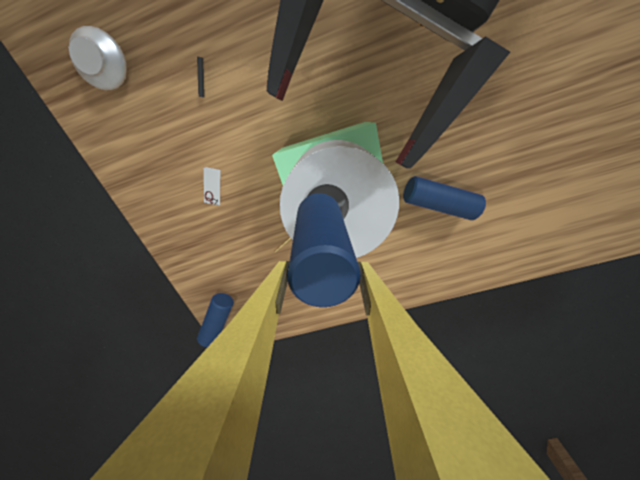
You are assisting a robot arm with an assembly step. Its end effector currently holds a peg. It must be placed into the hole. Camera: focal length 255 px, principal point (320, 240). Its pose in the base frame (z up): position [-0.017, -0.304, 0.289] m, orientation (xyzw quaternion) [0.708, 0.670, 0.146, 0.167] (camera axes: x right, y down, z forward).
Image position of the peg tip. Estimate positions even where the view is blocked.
(318, 213)
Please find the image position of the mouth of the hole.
(326, 206)
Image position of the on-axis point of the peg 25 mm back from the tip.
(319, 227)
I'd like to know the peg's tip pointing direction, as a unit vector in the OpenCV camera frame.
[-0.03, -0.42, 0.91]
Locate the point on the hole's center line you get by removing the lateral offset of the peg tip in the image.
(327, 211)
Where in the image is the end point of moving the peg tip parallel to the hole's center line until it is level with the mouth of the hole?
(319, 208)
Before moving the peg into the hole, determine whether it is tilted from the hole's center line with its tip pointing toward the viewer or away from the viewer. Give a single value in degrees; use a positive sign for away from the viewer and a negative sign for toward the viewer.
1
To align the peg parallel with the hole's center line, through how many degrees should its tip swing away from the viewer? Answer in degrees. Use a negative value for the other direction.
-1
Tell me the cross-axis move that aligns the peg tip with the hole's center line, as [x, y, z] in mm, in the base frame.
[-1.4, 5.7, 0.0]
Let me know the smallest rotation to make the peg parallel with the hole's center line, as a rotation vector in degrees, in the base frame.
[3, 1, 0]
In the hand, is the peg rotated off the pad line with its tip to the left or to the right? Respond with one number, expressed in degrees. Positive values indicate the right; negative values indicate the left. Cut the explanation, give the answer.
-3
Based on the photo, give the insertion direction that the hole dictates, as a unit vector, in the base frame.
[0.00, 0.00, -1.00]
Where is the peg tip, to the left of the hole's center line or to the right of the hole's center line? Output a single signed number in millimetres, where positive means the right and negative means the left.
-6
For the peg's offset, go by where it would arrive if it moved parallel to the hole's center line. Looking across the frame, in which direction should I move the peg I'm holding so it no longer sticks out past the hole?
To the right.
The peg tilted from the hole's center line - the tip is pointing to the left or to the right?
Left
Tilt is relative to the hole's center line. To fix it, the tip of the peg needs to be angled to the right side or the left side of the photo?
It needs to be angled to the right side.
